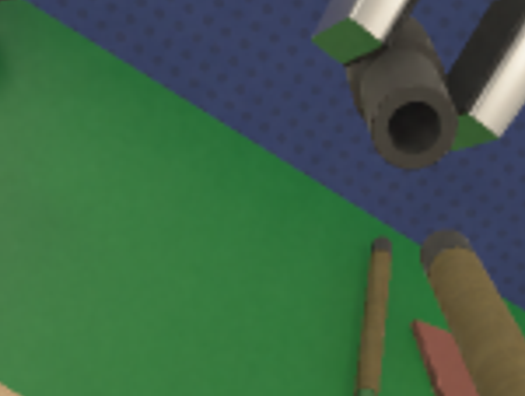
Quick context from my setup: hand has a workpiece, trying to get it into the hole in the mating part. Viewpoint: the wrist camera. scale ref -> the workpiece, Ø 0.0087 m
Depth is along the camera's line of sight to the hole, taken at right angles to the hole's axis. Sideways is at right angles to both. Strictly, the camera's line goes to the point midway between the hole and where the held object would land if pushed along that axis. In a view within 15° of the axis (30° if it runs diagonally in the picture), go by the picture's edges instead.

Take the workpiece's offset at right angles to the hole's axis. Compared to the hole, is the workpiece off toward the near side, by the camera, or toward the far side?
Toward the far side, 14.2 mm.

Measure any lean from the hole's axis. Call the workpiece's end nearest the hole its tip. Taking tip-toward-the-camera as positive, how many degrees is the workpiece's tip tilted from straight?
-6 degrees

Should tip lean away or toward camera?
toward

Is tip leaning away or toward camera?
away

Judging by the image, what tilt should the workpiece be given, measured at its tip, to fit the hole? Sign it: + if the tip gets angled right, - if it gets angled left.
2°

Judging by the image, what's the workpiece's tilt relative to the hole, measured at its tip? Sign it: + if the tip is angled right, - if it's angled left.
-2°
